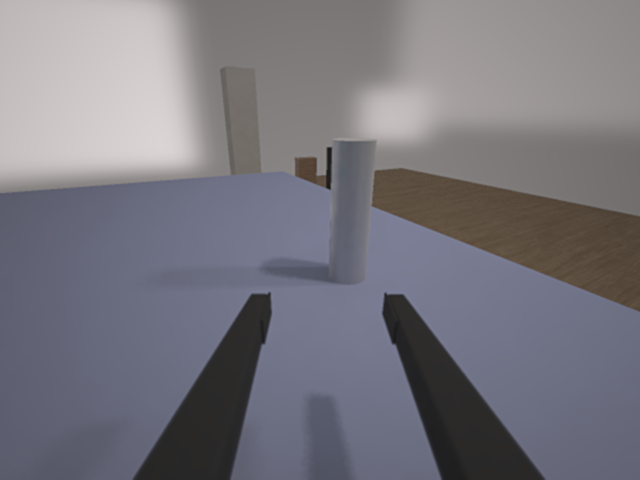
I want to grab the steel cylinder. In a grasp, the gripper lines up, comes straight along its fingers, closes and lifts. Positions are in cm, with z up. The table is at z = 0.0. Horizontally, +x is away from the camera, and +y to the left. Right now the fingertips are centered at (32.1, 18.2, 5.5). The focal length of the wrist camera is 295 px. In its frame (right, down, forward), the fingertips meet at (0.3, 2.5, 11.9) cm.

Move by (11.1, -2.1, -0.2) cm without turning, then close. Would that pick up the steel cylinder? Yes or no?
No

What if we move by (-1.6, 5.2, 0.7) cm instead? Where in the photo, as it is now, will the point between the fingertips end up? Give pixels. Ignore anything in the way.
(177, 311)

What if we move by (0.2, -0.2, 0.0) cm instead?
(331, 300)

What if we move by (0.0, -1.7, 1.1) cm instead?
(372, 280)

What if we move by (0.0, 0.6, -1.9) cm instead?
(312, 340)
